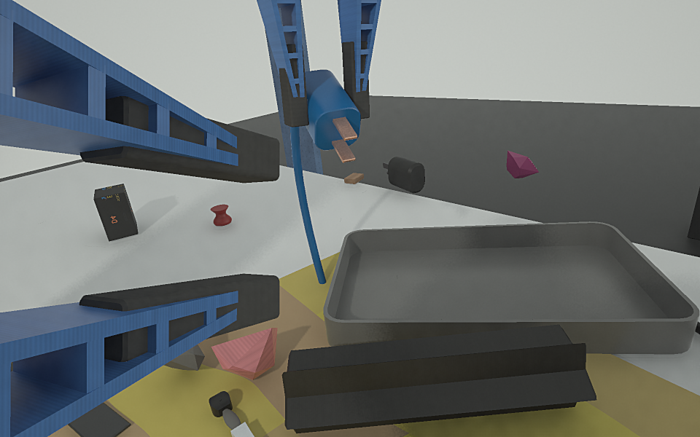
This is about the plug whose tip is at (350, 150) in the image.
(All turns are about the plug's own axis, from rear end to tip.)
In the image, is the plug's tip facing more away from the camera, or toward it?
toward

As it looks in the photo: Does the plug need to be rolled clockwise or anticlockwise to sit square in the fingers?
clockwise

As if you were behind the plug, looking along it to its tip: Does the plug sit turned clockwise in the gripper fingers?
yes
